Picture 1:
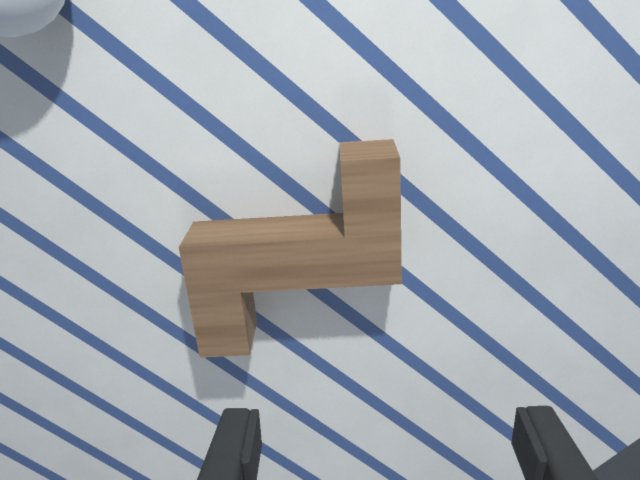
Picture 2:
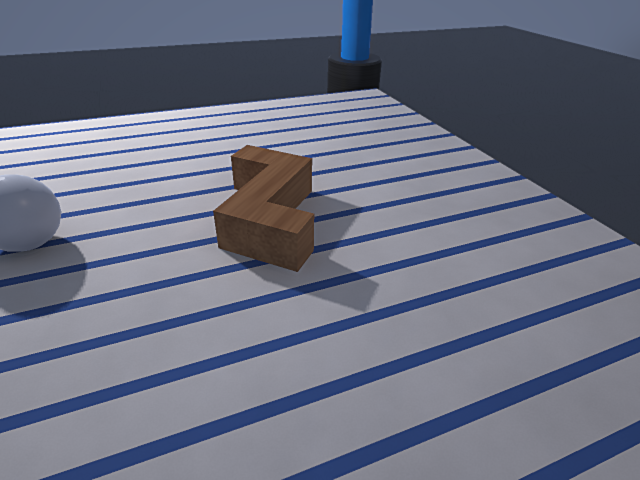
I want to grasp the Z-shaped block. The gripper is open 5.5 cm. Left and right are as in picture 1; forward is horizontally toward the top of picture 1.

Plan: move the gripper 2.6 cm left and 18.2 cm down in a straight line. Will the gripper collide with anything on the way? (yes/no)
yes
